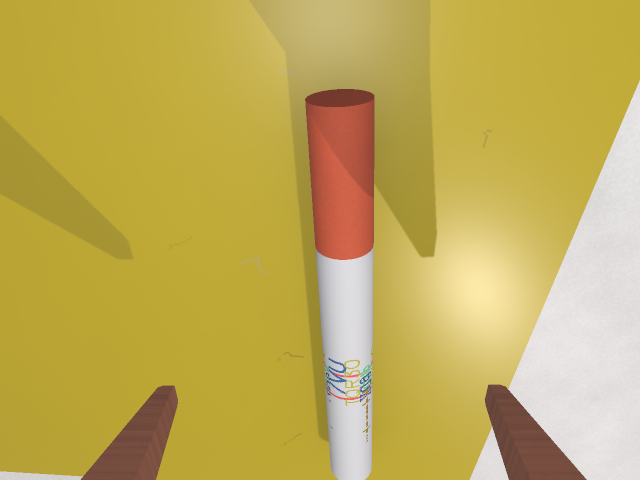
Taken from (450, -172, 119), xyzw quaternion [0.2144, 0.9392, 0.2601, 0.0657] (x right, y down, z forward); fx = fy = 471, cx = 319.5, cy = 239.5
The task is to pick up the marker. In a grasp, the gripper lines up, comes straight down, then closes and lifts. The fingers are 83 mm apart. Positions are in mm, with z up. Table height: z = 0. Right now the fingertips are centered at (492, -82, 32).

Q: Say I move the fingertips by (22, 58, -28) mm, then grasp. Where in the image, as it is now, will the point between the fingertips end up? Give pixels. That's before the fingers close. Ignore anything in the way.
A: (341, 444)

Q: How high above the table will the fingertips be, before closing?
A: 4 mm

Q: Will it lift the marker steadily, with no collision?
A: Yes

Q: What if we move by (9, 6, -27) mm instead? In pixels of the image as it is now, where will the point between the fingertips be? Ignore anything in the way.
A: (312, 345)

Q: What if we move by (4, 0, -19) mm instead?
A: (317, 347)

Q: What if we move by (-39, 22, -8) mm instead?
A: (487, 377)

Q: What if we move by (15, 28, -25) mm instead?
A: (325, 400)
